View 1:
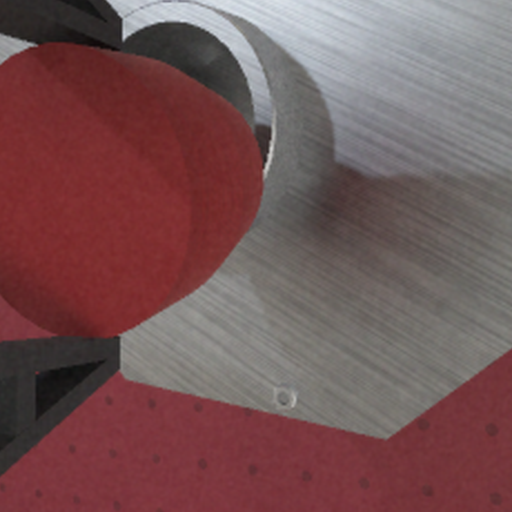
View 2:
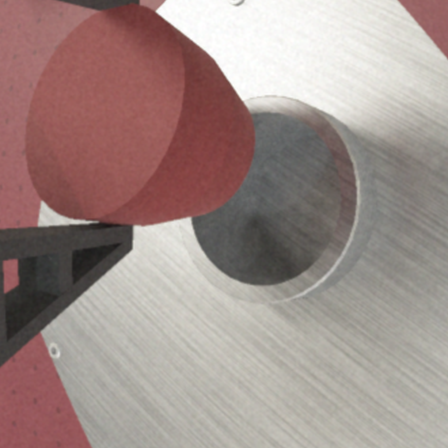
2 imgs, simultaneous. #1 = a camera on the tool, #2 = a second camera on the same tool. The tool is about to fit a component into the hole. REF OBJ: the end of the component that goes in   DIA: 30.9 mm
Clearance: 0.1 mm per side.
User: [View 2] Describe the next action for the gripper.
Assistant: Tilt the component's back end 6° toward the bottom of the picture and 2° toward the viewer, pivoting on its leading end. Move the component 6.5 mm toward the bottom of the picture and 9.8 mm toward the viewer. Then slide it straight in.
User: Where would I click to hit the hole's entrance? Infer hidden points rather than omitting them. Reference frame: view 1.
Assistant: (165, 126)
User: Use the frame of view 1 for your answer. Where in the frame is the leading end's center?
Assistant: (186, 173)
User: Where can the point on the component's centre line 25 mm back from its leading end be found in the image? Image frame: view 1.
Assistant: (64, 196)
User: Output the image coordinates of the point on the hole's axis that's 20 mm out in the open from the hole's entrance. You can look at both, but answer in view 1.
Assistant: (73, 117)
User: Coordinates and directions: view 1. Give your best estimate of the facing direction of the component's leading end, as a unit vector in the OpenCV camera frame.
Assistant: [0.45, -0.18, 0.88]
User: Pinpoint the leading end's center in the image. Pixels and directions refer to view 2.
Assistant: (197, 149)
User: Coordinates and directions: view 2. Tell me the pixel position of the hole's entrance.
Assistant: (259, 198)
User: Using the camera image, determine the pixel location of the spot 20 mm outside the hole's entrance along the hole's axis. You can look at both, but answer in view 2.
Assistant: (193, 189)
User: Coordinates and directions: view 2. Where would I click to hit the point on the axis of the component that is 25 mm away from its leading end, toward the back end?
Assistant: (95, 107)
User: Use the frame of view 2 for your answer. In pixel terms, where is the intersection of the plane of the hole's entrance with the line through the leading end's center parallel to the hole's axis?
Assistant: (221, 154)
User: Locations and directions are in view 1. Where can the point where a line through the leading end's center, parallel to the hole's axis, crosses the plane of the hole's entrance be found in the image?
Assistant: (217, 173)
